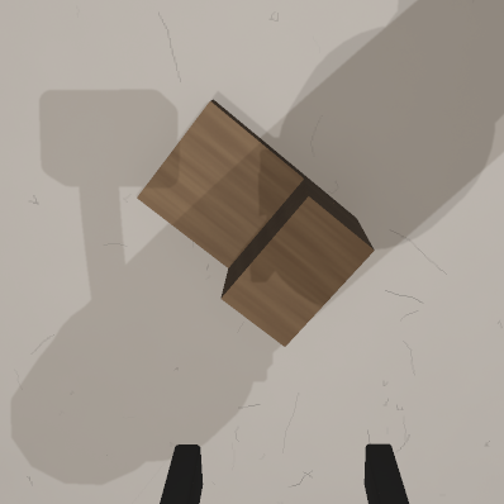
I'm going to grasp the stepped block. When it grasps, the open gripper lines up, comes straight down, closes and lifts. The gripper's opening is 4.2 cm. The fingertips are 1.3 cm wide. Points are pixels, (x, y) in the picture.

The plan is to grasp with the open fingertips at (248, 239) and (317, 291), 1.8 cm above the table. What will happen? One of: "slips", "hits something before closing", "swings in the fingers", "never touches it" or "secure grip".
secure grip
